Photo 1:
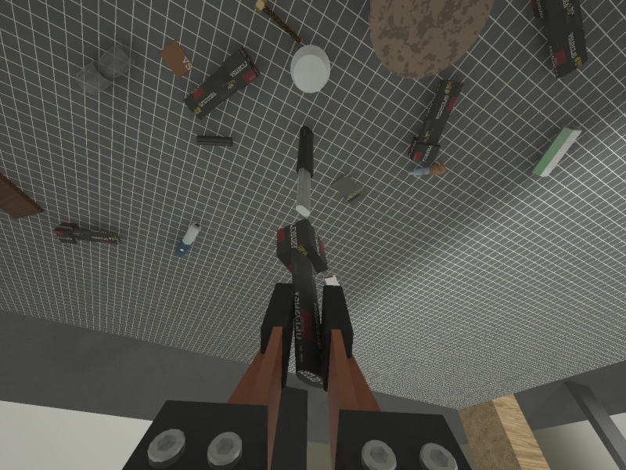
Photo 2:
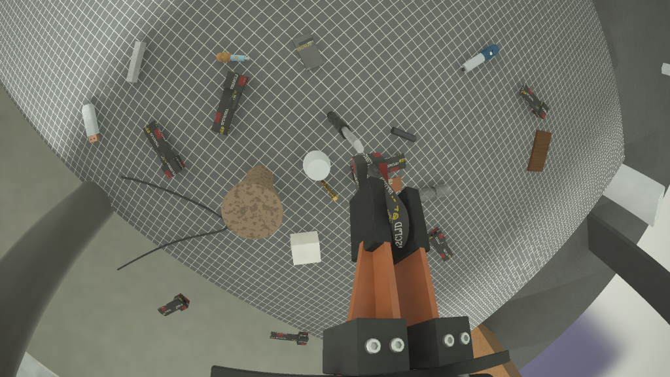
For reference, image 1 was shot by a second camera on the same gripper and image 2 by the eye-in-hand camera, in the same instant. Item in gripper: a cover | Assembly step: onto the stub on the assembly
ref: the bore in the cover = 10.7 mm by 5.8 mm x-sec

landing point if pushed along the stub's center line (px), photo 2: (355, 155)
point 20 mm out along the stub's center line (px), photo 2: (366, 155)
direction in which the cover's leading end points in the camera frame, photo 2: [-0.08, -0.37, 0.92]
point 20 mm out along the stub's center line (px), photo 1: (301, 233)

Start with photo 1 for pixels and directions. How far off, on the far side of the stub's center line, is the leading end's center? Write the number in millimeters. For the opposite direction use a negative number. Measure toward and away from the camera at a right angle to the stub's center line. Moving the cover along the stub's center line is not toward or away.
-6.7
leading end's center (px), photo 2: (367, 171)
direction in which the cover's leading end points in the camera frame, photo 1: [-0.07, -0.69, 0.72]
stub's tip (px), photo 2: (358, 146)
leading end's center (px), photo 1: (301, 238)
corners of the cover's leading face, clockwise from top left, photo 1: (275, 230), (306, 217), (324, 245), (296, 256)
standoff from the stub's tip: 30.5 mm

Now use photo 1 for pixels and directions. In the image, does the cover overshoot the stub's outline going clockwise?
Yes.

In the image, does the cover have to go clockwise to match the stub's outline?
No.
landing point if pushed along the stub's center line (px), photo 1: (303, 201)

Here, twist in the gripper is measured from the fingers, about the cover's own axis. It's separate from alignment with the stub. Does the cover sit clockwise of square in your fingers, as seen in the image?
No

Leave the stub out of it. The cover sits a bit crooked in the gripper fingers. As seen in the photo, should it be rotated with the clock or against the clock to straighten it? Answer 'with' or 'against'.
with
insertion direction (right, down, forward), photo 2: [-0.16, -0.41, 0.90]
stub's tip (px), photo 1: (302, 210)

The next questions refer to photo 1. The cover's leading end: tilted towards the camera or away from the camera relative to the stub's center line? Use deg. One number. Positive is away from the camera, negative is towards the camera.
-1

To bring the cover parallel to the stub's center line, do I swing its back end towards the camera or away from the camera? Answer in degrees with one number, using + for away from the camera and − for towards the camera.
-1

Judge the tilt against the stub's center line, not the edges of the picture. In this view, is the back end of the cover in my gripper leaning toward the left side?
No
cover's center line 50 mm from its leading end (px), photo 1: (309, 336)
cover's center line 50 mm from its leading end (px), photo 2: (390, 209)

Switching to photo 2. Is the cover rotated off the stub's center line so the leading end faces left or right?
right
